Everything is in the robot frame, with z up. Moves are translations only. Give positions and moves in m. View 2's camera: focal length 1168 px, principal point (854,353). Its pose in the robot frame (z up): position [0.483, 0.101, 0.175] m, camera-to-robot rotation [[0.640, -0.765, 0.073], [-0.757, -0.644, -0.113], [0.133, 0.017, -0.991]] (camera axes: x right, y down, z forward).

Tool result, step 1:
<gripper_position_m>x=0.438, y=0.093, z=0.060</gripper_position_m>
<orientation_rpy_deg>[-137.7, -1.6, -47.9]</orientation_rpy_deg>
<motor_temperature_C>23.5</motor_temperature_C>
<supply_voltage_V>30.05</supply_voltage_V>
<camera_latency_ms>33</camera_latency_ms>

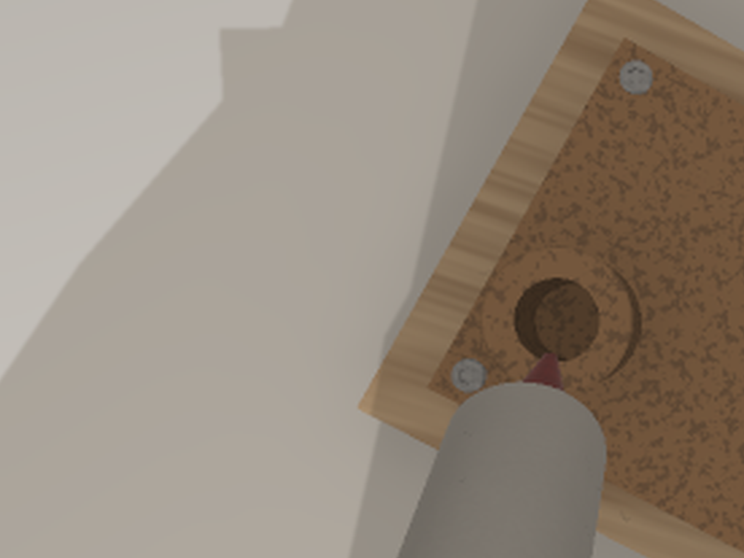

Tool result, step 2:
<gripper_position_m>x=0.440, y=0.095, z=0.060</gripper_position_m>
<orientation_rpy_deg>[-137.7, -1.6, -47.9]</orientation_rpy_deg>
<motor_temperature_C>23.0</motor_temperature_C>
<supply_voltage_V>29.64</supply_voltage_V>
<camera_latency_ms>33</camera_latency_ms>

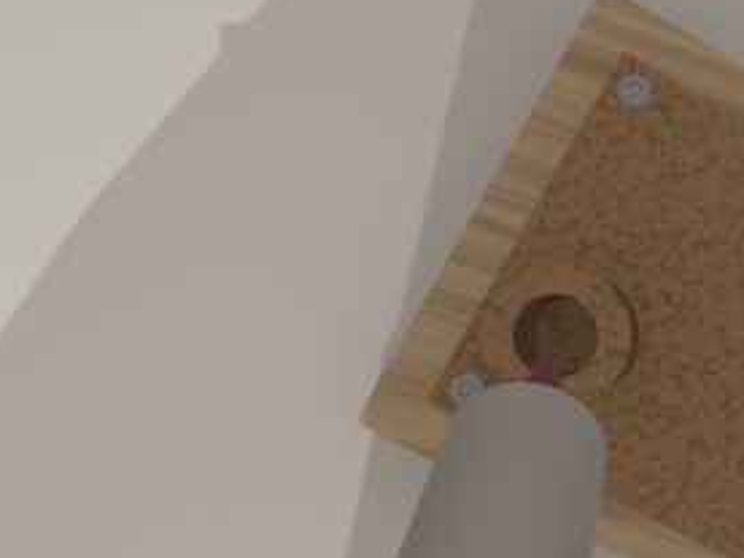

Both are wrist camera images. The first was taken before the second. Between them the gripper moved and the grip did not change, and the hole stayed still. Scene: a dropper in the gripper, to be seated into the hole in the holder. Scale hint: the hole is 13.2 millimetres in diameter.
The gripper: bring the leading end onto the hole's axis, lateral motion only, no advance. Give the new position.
x=0.443, y=0.097, z=0.060
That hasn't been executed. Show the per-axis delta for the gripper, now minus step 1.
x=0.002, y=0.002, z=0.000
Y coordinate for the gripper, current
0.095 m
